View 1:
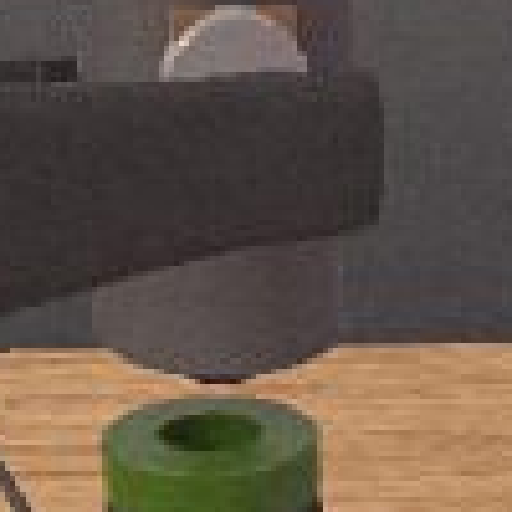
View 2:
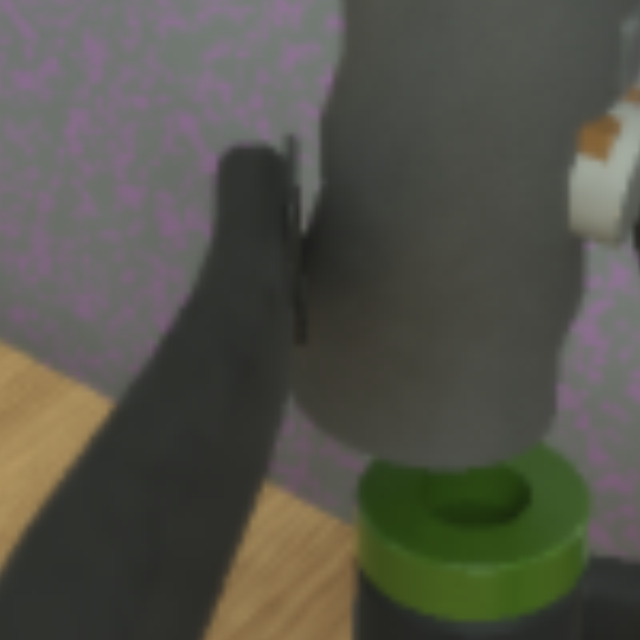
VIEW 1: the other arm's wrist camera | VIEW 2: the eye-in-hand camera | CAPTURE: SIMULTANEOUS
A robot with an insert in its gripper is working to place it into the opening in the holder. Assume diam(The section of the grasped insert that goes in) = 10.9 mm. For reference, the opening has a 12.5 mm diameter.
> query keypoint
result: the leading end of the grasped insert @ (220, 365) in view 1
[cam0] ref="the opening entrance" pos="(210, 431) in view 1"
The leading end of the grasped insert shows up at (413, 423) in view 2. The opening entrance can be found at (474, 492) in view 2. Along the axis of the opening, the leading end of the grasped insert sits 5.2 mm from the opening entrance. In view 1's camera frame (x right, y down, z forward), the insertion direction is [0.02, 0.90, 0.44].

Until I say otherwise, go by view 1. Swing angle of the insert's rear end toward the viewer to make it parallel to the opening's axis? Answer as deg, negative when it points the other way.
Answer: -7.6

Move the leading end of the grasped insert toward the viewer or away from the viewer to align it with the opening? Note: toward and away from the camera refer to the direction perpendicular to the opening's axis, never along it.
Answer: toward

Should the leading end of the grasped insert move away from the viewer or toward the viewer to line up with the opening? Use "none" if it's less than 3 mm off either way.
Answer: toward
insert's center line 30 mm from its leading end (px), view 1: (218, 112)
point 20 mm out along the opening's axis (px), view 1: (204, 260)
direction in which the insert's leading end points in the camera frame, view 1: [0.00, 0.83, 0.55]
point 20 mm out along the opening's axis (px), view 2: (482, 333)
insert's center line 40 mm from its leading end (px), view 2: (475, 99)
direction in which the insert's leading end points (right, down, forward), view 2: [-0.17, 0.87, 0.46]
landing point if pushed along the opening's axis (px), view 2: (411, 463)
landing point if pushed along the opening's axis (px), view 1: (222, 406)

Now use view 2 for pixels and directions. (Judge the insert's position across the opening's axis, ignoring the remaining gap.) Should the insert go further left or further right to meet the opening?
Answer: right

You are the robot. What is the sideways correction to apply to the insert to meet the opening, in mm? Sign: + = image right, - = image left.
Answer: +7 mm
